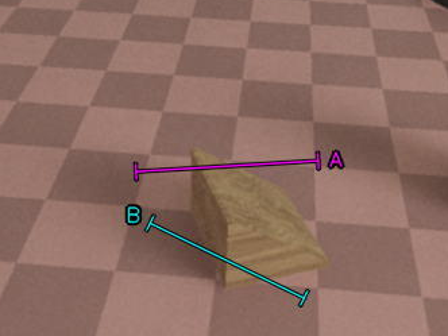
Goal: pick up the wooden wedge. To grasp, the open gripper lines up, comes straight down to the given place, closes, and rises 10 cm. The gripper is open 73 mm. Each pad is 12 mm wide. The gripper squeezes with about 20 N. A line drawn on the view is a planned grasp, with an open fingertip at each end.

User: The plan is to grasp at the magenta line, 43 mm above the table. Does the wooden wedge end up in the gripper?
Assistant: No
